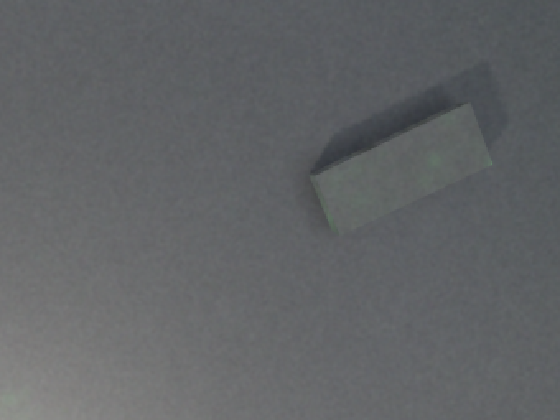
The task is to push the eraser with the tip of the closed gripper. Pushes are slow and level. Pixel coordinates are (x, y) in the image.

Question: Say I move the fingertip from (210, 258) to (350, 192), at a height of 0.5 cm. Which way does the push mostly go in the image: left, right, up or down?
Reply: right

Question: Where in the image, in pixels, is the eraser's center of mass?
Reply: (398, 169)

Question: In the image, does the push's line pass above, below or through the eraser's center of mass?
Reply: Through it

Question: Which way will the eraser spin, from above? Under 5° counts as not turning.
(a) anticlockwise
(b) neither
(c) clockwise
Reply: b
